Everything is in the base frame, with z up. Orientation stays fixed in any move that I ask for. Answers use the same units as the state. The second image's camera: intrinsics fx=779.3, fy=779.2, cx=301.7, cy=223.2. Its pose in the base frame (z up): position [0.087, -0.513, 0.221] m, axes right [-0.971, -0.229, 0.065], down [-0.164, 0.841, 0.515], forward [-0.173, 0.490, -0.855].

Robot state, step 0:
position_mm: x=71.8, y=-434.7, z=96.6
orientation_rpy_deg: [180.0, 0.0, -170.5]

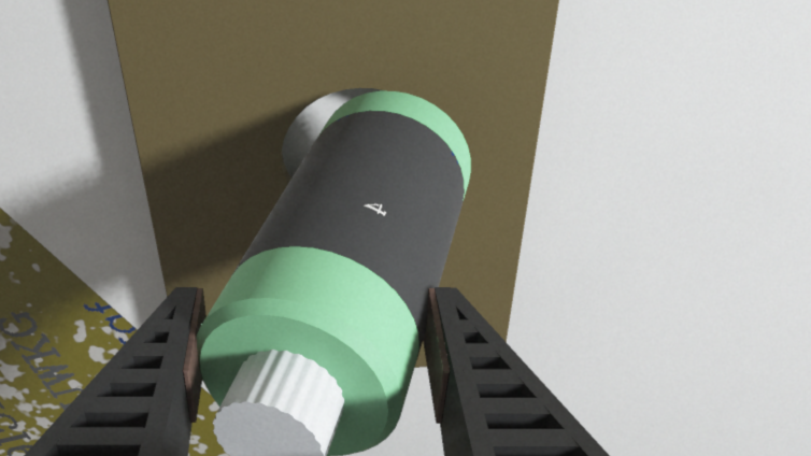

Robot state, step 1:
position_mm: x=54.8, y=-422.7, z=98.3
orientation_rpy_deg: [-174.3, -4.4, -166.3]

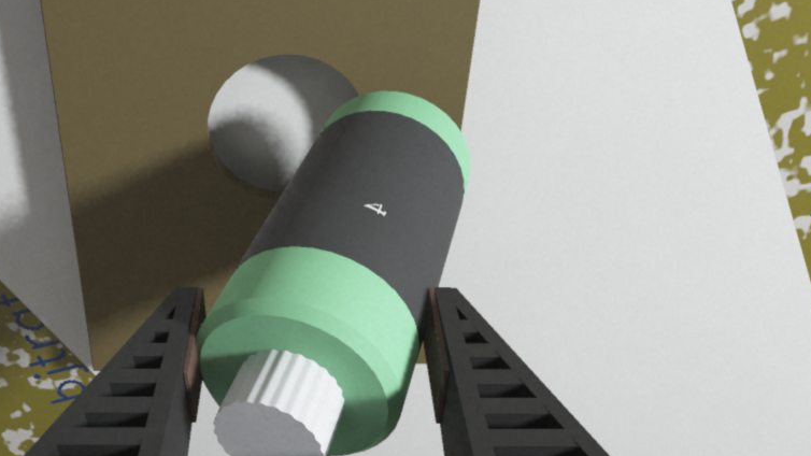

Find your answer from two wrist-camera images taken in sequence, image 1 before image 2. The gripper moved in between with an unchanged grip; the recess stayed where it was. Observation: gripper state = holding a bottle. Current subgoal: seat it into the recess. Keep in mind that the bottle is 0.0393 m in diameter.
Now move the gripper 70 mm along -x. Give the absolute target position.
x=-15.2, y=-422.7, z=98.3
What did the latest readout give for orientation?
[-174.3, -4.4, -166.3]
